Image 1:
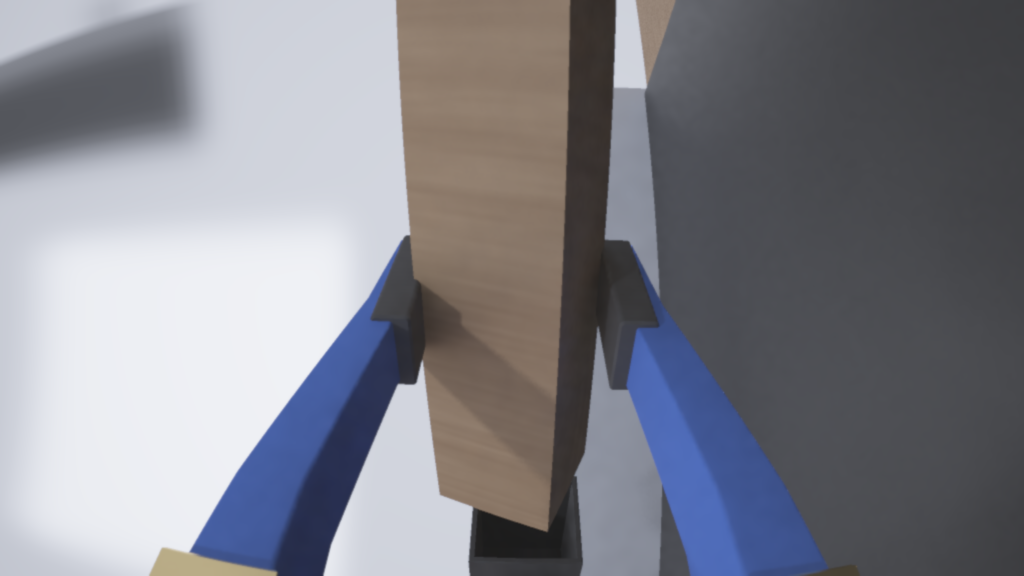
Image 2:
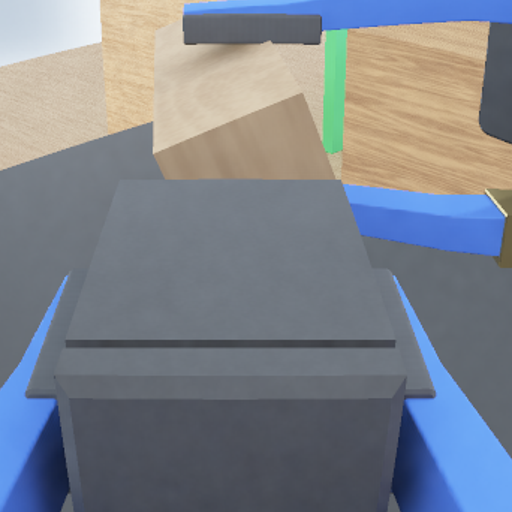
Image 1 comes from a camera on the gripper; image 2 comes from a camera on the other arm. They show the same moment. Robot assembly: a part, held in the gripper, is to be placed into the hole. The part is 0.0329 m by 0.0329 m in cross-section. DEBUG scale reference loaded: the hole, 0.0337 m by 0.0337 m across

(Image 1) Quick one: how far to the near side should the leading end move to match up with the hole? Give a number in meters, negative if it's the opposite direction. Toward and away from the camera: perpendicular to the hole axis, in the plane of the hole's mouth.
-0.0057

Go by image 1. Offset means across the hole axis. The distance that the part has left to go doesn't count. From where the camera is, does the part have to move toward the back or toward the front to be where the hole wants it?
back

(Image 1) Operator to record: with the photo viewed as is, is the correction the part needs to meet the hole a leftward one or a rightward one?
Rightward

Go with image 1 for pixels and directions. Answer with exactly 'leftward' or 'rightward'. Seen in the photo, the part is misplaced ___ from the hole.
leftward

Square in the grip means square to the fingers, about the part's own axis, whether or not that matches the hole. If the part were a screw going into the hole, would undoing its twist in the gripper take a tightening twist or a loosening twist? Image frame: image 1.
It would take a loosening twist of 22 degrees.

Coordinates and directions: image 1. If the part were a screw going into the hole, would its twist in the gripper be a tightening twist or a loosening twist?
It would be a tightening twist of 22 degrees.

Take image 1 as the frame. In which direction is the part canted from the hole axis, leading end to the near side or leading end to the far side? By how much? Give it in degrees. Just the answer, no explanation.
5° to the near side

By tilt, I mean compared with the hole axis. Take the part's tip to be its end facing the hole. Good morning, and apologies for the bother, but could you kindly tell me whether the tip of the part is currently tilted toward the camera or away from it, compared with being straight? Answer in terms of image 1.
Toward

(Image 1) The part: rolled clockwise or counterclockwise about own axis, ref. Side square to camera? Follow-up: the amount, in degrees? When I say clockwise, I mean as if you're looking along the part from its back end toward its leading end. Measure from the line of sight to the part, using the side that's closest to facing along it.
23° clockwise

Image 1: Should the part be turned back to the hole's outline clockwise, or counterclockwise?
counterclockwise

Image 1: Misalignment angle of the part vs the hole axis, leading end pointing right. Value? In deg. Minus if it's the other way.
1

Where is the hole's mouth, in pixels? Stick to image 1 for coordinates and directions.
[526, 516]

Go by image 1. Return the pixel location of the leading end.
[515, 474]

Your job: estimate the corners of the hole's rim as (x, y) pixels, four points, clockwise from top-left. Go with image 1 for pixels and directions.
[479, 477], [572, 479], [577, 558], [474, 556]

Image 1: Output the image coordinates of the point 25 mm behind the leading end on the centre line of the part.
[515, 411]

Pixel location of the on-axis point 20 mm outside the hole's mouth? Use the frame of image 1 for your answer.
[528, 483]

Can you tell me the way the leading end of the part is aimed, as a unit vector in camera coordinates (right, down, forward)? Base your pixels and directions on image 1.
[0.00, 0.88, 0.47]

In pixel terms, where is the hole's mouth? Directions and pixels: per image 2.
[230, 277]

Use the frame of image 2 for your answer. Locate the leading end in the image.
[256, 191]

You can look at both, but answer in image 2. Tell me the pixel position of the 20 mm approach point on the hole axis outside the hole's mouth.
[230, 232]

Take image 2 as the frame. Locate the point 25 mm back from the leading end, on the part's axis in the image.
[245, 151]

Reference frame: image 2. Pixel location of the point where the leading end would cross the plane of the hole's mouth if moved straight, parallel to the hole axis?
[262, 255]

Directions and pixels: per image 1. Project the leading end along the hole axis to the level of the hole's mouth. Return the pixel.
[513, 529]
